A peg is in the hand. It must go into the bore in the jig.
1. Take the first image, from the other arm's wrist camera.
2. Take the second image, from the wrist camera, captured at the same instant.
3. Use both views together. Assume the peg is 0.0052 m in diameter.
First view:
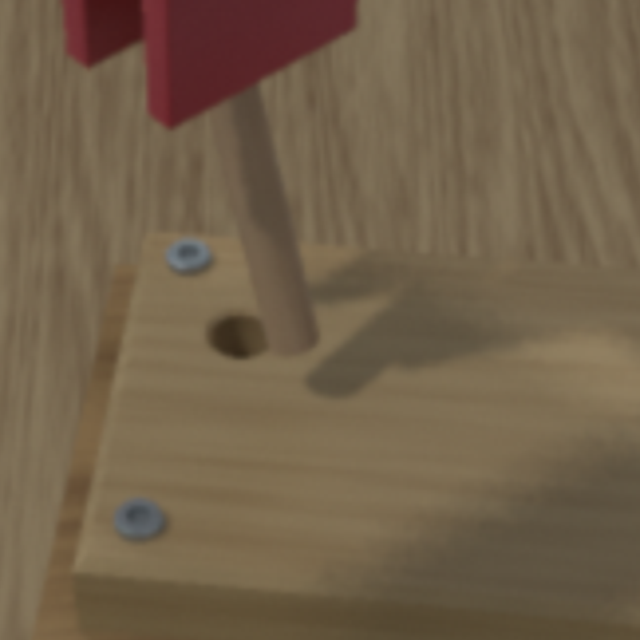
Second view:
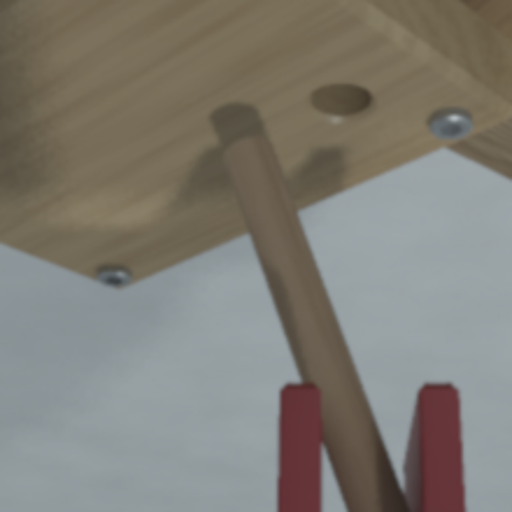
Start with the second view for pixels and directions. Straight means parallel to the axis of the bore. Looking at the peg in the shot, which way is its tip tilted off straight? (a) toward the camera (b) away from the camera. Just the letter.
b
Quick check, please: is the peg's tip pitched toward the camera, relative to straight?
No
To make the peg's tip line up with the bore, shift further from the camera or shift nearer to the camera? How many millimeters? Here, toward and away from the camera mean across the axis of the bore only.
1.3 mm further
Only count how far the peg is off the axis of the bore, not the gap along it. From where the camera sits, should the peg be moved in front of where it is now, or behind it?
behind
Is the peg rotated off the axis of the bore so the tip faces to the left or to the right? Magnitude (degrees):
19° left
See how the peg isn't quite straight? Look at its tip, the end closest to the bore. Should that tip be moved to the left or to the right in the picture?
Right
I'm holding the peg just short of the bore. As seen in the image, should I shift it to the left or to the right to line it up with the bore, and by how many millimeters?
To the right, 9.6 mm
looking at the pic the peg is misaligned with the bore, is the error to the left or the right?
to the left
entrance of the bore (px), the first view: (241, 333)
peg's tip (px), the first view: (294, 341)
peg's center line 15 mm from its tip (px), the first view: (260, 208)
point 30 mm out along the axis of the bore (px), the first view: (244, 98)
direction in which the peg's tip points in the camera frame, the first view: [0.25, 0.79, 0.56]
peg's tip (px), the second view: (247, 152)
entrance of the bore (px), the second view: (340, 103)
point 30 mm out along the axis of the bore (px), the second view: (342, 371)
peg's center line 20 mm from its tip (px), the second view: (309, 321)
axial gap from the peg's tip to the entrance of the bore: 6.9 mm
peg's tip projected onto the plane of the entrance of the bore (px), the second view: (249, 95)
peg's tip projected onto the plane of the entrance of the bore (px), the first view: (292, 390)
